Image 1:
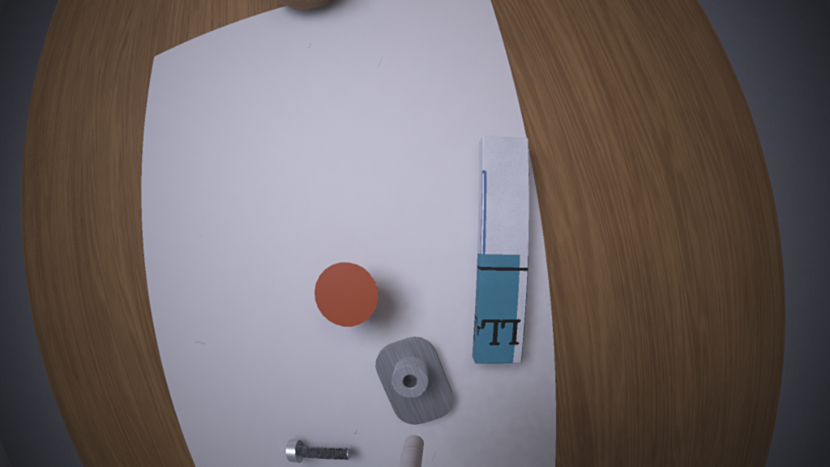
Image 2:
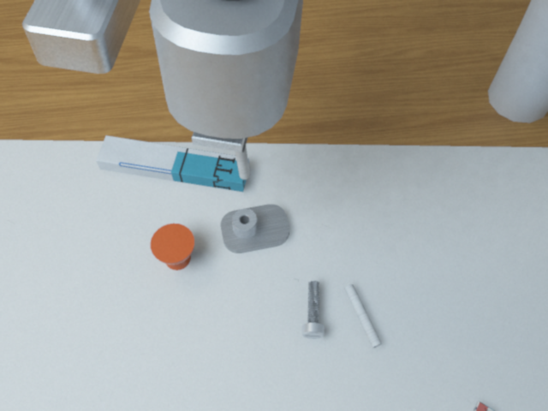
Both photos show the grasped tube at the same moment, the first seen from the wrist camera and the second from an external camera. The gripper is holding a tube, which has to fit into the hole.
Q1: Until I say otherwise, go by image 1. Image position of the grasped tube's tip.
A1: (414, 442)
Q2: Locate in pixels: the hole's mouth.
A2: (410, 381)
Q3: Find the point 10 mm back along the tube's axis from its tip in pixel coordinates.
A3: (411, 457)
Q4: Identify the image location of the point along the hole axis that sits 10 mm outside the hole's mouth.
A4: (409, 389)
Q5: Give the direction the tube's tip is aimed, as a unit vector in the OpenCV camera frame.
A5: [0.08, 0.08, 0.99]
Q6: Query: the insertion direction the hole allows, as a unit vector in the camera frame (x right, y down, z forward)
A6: [0.03, 0.04, 1.00]
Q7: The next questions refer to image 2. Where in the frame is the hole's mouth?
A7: (244, 219)
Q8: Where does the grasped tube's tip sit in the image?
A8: (244, 174)
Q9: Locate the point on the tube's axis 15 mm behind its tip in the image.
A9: (242, 162)
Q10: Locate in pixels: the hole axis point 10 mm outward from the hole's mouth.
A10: (243, 212)
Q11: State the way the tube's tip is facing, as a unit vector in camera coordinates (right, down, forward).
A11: [0.03, 0.46, 0.89]
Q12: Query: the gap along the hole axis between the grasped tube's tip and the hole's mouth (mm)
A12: 55
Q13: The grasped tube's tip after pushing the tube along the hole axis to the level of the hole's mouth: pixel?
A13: (247, 215)
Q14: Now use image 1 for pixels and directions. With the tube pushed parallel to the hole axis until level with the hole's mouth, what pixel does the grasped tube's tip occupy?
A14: (417, 385)
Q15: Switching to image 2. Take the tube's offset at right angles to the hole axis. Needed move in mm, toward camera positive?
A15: 3 mm
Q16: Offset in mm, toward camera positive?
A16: -3 mm
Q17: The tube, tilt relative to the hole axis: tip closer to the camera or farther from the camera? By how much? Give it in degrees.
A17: 2° farther
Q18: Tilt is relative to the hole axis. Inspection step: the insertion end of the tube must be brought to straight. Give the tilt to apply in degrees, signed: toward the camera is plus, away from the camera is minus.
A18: 2°
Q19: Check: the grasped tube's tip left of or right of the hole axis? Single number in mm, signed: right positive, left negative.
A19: 3
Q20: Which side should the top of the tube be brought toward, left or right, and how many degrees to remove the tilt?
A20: Right, 3°
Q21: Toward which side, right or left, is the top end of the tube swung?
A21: left
